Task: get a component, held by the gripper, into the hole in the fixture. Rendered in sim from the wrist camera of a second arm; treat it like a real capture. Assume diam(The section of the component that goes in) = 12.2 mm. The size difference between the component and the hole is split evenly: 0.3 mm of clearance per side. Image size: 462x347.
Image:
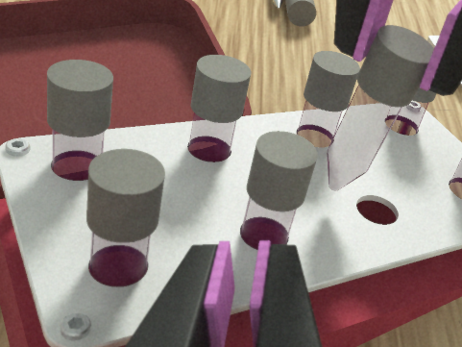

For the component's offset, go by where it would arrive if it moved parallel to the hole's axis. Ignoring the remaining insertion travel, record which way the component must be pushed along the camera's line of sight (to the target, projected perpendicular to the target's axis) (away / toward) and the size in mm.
Away, 5.6 mm
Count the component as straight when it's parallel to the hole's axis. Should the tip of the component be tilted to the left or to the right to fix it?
The tip should be tilted to the right.
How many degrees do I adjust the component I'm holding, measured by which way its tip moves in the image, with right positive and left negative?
7°
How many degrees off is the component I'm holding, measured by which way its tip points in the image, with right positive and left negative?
-7°
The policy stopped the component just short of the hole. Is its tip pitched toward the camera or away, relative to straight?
Its tip is pitched away from the camera.
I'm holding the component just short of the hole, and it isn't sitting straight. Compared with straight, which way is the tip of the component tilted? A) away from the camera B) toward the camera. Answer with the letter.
A
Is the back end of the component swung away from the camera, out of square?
No
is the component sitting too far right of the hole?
no
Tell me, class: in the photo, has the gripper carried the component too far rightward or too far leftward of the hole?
It has carried it too far leftward.
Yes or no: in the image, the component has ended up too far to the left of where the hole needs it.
Yes
